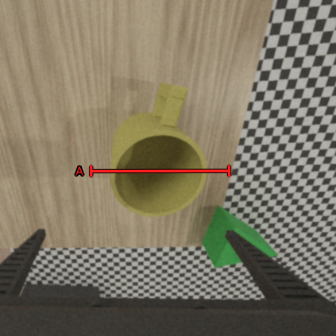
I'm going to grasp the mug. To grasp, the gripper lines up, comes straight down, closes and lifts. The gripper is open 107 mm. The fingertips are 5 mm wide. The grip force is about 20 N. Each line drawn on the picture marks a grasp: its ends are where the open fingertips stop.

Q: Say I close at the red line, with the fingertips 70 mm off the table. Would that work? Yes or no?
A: Yes
